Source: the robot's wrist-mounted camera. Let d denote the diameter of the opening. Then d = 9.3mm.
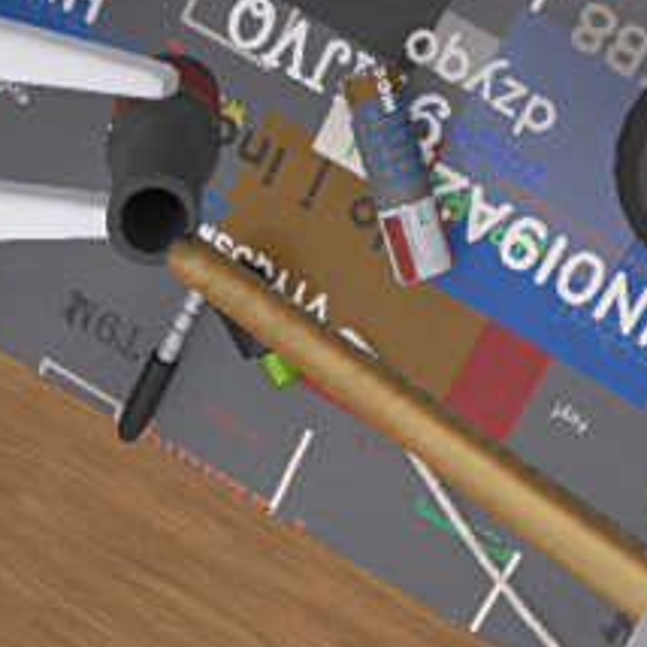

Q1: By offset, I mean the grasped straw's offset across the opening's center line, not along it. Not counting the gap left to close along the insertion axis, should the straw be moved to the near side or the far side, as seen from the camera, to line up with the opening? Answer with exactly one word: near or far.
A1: near

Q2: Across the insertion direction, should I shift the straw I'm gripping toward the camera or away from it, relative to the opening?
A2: I should shift it toward the camera.

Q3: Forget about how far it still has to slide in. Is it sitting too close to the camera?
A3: No

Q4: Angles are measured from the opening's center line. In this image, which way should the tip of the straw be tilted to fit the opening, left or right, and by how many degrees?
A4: Right, 25.0 degrees

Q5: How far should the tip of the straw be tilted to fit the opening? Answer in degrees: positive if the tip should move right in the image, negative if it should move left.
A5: +25.0°

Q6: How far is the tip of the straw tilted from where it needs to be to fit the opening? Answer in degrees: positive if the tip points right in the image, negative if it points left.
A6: -25.0°

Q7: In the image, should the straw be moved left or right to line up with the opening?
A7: Left

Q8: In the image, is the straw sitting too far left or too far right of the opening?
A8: Right

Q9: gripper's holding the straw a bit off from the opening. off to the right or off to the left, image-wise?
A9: to the right
